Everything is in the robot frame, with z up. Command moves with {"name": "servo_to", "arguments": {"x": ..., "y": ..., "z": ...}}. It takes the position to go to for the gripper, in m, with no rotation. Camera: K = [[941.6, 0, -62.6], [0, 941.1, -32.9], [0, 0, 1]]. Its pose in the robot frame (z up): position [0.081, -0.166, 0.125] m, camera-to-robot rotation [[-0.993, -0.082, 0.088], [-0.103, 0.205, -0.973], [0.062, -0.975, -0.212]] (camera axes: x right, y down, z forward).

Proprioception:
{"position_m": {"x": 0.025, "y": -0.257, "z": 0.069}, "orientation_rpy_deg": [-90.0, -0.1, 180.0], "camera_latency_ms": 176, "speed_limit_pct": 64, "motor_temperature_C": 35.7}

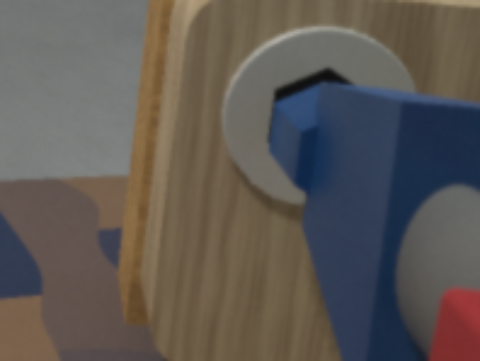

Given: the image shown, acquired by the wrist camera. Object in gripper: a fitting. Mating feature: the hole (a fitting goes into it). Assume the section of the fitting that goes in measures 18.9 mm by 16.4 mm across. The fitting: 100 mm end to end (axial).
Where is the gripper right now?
{"x": 0.025, "y": -0.257, "z": 0.069}
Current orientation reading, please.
[-90.0, -0.1, 180.0]
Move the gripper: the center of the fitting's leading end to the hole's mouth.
{"name": "servo_to", "arguments": {"x": 0.022, "y": -0.265, "z": 0.068}}
